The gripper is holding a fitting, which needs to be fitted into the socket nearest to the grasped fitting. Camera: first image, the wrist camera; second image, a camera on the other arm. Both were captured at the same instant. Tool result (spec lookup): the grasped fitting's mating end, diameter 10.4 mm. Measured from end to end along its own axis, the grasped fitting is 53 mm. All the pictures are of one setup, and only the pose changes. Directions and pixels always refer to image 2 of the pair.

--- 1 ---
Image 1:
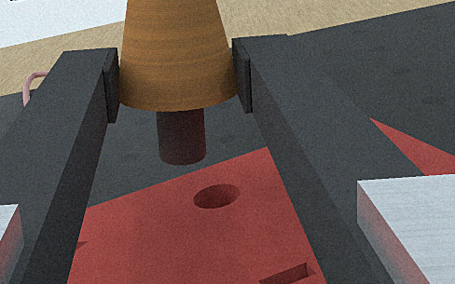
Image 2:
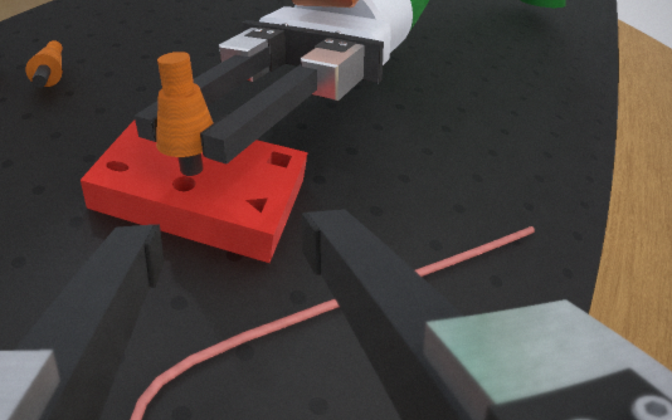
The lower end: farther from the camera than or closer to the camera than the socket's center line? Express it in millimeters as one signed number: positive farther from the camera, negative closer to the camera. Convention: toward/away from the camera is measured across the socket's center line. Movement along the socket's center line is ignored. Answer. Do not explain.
-3.4
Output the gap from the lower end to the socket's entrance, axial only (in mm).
11.0 mm

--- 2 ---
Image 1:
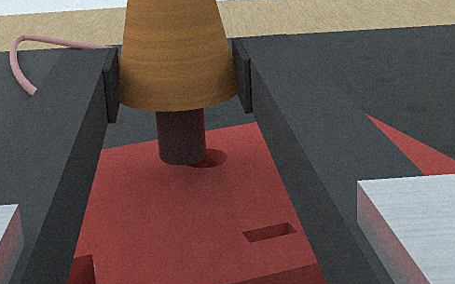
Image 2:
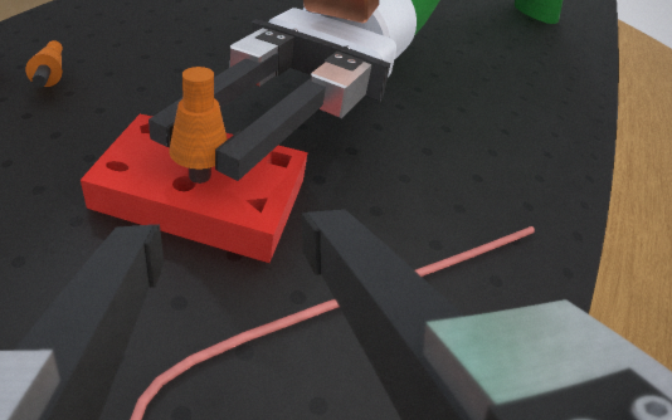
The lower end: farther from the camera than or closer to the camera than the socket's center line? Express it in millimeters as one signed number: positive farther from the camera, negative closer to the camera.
+1.1
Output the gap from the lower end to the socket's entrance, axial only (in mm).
3.3 mm
